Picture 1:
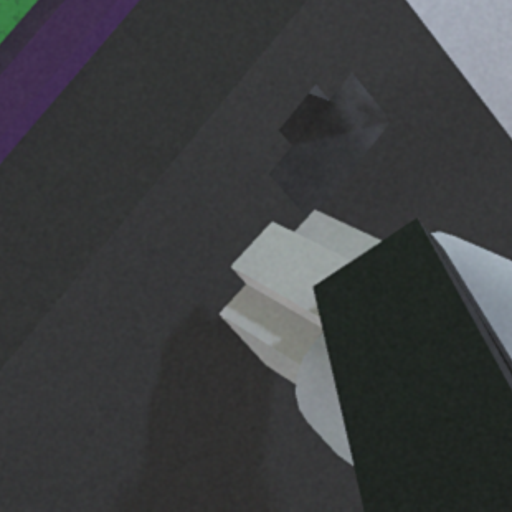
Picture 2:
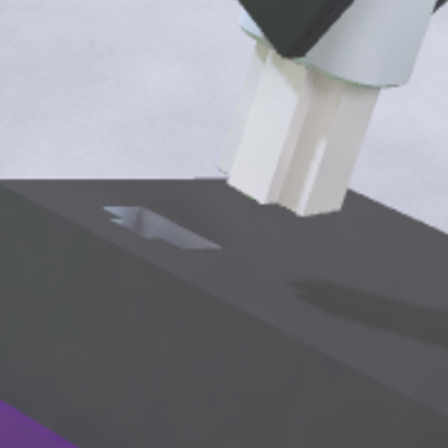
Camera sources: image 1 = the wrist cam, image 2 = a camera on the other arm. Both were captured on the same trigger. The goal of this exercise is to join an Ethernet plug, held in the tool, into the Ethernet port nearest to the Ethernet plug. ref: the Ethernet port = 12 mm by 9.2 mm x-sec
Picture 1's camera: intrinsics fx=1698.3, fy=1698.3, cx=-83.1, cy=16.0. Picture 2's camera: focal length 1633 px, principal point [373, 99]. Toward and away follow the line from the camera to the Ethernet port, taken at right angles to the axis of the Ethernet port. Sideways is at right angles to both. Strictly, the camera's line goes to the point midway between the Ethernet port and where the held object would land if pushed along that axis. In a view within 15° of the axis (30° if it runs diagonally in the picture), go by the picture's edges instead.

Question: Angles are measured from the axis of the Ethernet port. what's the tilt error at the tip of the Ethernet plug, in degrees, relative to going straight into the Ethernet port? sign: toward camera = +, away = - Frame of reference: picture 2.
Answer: -7°
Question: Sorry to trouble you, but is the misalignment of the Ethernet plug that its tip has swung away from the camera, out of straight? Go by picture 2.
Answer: Yes
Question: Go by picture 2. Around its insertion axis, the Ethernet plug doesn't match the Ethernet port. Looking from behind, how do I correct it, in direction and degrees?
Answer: Counter-clockwise by 2°
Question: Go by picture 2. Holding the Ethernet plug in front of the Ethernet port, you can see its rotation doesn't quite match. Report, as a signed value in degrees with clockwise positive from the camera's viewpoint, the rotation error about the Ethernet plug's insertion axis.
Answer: +2 degrees
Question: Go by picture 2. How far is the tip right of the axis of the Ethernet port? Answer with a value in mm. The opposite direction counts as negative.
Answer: +10.5
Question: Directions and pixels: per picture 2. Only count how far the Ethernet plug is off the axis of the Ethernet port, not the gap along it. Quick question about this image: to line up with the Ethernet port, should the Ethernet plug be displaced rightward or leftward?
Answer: It should be displaced leftward.
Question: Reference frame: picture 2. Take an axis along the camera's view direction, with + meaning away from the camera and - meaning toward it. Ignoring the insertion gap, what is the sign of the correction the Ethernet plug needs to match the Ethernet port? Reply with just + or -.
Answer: +
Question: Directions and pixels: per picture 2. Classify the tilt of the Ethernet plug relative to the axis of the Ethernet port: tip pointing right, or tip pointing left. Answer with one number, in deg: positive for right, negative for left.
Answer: 0
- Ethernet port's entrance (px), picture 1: [331, 147]
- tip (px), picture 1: [288, 286]
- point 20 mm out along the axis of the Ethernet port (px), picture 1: [496, 208]
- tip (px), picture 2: [277, 190]
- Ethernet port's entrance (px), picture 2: [161, 227]
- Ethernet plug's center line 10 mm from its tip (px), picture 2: [307, 101]
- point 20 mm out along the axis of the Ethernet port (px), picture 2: [216, 54]
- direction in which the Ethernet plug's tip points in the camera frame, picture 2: [-0.31, 0.92, 0.25]
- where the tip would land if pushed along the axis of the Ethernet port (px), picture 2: [248, 279]
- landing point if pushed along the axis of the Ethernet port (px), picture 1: [217, 251]
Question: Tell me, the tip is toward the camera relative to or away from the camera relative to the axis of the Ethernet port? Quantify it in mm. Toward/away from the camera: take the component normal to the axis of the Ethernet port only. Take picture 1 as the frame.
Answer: toward, 7.2 mm
